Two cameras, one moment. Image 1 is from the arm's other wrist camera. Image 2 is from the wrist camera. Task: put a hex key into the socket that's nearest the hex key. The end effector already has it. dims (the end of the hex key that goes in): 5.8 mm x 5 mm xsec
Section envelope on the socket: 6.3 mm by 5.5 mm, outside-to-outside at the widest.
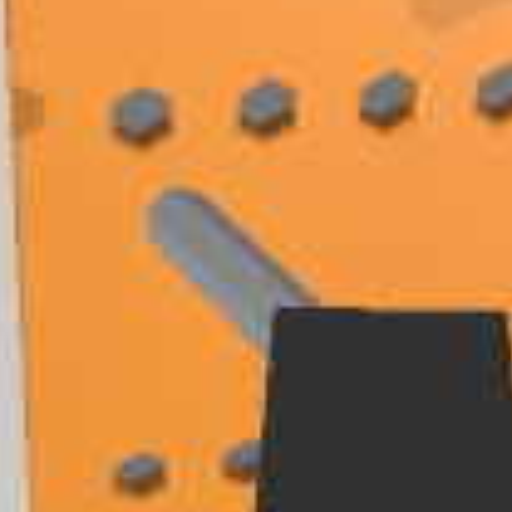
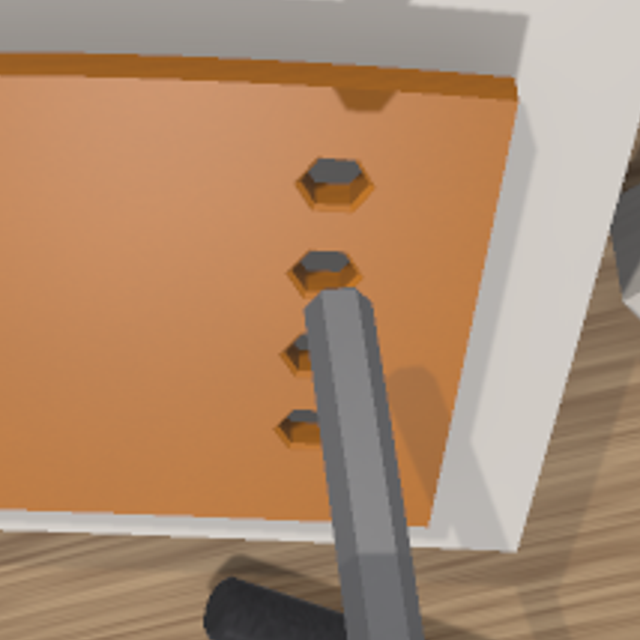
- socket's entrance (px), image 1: (144,120)
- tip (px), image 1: (174,215)
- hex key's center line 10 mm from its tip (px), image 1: (225,264)
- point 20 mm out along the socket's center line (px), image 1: (196,240)
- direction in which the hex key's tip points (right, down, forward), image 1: [-0.48, -0.49, 0.73]
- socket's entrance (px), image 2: (335,185)
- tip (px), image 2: (337,302)
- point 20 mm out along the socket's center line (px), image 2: (337,343)
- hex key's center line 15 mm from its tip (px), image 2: (360,458)
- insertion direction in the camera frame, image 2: [0.00, -0.85, 0.52]
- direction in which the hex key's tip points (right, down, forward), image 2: [-0.11, -0.93, 0.34]
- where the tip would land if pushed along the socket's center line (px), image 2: (335,178)
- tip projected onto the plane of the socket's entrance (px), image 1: (135,121)

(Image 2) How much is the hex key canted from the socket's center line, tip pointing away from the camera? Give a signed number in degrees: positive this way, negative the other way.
-11

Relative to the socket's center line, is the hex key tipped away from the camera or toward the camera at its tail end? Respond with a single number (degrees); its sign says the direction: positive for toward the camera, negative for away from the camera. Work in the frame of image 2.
-11

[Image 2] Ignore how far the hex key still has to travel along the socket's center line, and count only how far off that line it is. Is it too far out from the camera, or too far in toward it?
Too far in toward the camera, 0.9 mm.

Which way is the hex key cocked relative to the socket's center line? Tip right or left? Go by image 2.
left

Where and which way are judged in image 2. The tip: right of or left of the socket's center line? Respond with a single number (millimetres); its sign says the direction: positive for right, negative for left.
0.1

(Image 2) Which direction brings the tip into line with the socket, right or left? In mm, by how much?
left, 0.1 mm

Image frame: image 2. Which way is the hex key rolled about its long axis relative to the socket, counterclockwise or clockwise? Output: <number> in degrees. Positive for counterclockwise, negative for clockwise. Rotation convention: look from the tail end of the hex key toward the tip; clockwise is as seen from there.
4
